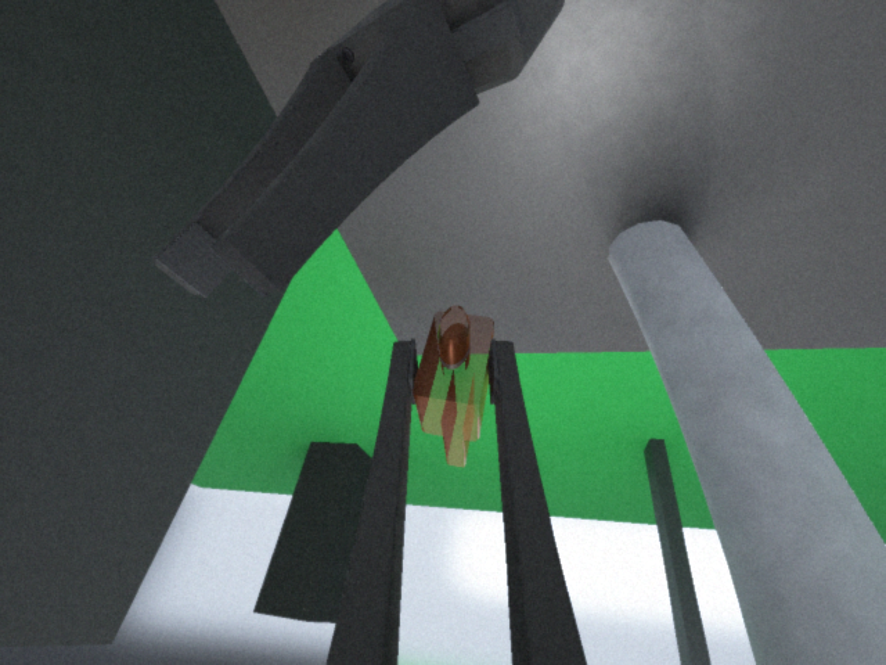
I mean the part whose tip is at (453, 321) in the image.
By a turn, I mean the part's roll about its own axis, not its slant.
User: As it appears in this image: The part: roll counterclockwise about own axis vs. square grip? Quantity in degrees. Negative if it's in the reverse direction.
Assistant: -12

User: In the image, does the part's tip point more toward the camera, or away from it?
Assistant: toward
